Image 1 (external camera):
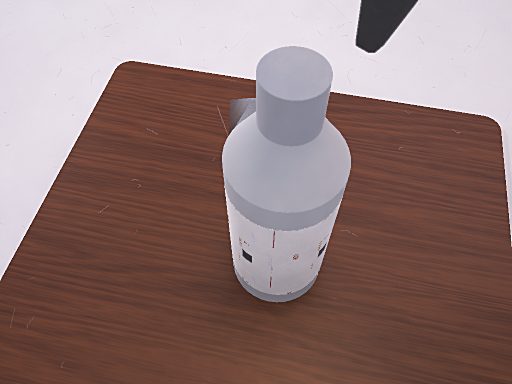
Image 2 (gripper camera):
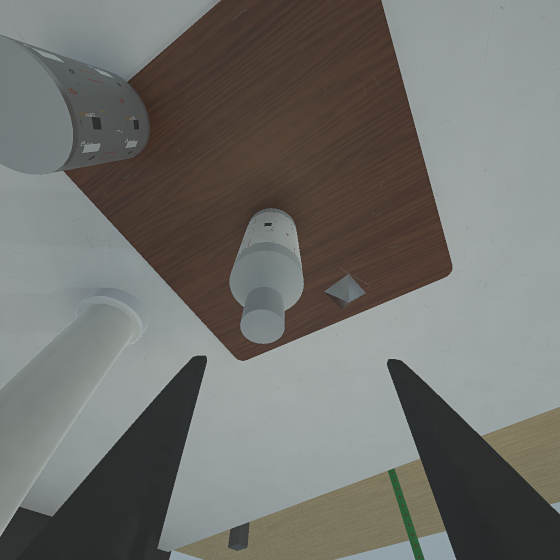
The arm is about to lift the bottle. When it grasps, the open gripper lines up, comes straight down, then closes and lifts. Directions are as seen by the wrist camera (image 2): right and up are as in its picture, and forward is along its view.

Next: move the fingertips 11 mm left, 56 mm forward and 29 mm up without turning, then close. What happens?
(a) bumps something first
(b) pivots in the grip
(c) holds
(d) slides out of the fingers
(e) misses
c
